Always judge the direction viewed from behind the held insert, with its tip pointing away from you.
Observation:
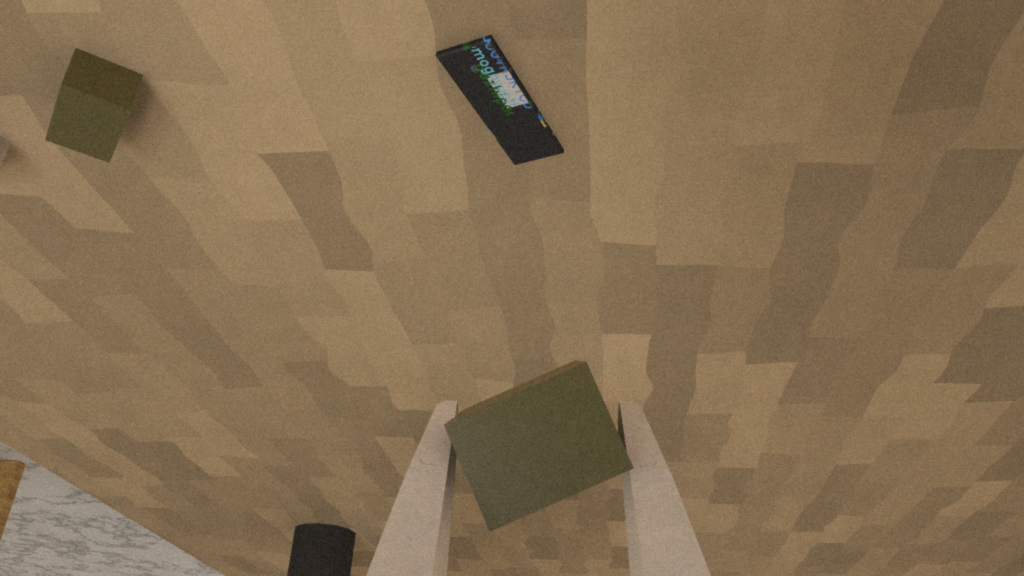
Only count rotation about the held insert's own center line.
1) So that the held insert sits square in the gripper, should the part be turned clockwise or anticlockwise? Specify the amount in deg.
clockwise, 24°
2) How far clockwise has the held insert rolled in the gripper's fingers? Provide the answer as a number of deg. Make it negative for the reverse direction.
-24
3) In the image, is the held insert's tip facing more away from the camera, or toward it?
away
